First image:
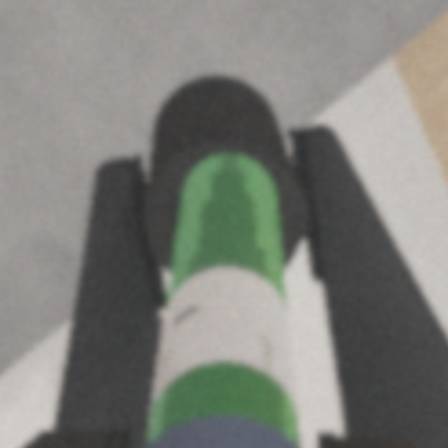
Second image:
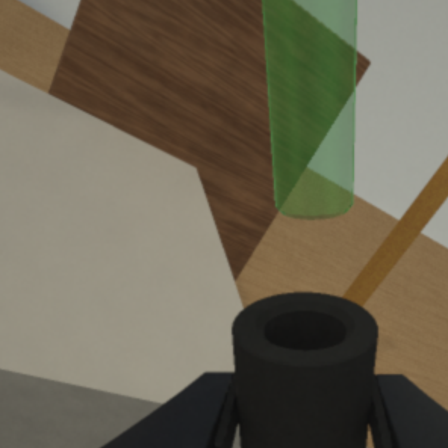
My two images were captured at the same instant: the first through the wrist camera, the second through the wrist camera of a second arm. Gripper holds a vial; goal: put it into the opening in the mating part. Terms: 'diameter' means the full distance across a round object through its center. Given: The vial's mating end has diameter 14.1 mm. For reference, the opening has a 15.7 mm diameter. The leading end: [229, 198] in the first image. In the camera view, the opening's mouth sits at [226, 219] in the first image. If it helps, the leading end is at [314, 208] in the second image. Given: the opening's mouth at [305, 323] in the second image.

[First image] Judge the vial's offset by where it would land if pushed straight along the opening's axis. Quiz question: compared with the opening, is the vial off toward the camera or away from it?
Toward it
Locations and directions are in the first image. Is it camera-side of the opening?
Yes.
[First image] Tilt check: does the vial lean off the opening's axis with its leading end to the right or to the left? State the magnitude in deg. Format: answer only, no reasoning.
right, 3 degrees
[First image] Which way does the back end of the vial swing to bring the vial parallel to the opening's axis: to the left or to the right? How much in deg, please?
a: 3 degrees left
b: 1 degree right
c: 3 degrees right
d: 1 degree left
c
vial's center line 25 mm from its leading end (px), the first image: [228, 251]
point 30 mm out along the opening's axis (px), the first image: [233, 277]
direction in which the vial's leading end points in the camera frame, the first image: [-0.02, -0.39, 0.92]
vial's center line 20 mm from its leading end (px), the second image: [311, 85]
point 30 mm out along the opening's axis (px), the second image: [307, 157]
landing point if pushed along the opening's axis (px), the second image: [312, 301]
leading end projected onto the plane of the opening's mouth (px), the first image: [225, 167]
